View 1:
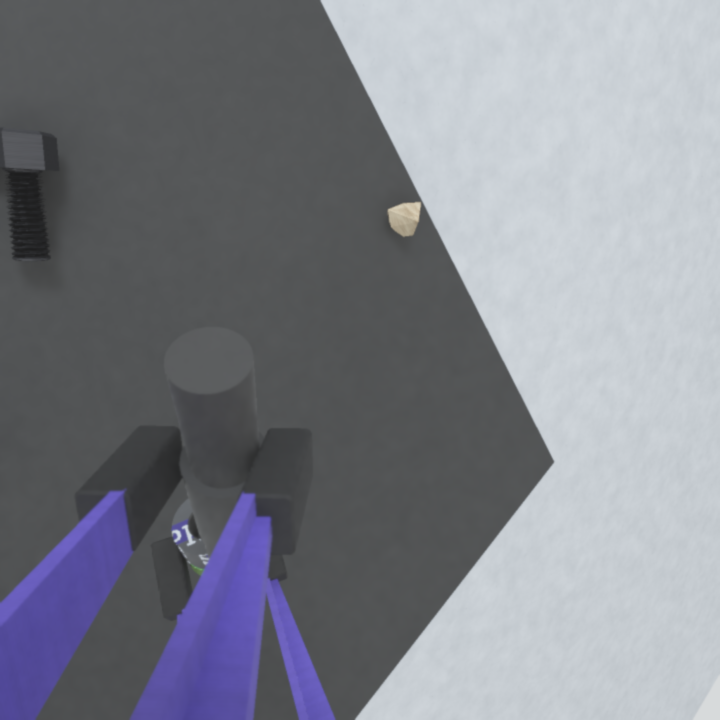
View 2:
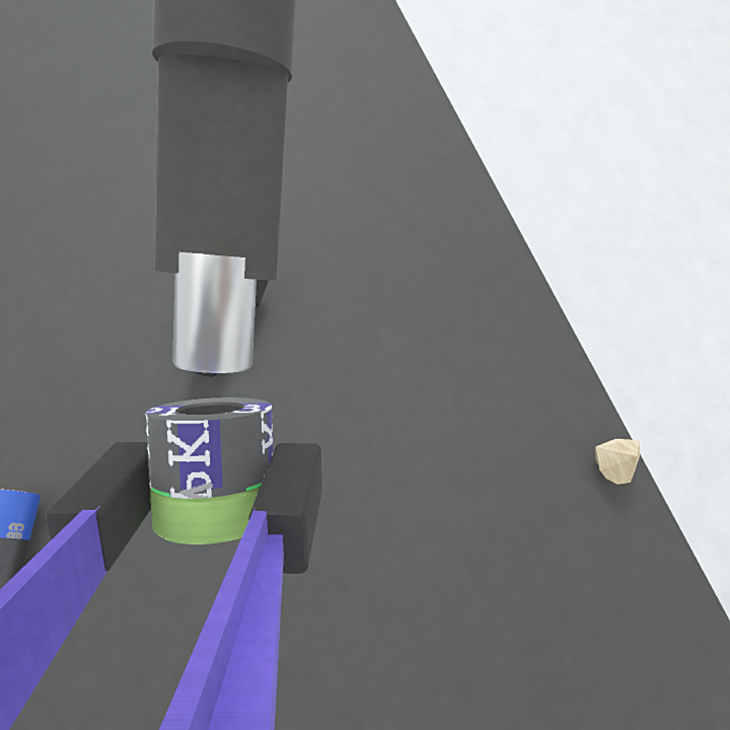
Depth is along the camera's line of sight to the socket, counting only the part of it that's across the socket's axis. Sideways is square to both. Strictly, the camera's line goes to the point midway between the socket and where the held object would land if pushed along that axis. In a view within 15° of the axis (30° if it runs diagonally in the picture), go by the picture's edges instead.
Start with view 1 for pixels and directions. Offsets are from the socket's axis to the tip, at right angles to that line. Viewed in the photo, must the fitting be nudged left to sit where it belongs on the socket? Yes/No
Yes

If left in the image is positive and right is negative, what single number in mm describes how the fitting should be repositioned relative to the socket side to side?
+3.4 mm

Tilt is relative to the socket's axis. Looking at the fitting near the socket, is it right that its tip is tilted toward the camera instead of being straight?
No

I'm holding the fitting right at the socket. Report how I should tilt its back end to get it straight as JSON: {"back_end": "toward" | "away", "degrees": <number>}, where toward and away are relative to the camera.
{"back_end": "away", "degrees": 4.5}

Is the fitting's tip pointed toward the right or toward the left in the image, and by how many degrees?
Toward the left, 4.8°

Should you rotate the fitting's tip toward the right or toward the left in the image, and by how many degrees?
Toward the right, 4.8°

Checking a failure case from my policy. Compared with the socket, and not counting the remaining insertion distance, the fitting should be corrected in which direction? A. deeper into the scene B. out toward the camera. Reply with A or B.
A

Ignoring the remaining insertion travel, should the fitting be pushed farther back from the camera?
Yes.

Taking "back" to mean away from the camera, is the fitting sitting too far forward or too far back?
too far forward
